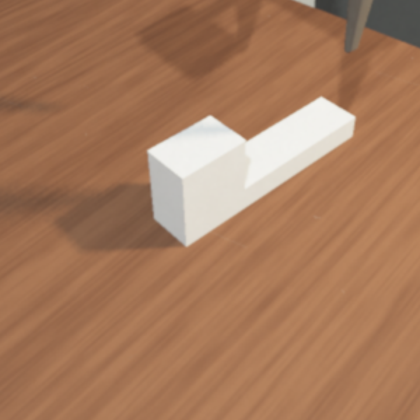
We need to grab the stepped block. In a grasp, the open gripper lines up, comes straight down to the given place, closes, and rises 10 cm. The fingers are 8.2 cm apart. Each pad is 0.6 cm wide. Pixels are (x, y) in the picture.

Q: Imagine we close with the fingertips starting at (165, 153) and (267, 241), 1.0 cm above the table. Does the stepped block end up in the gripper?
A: Yes
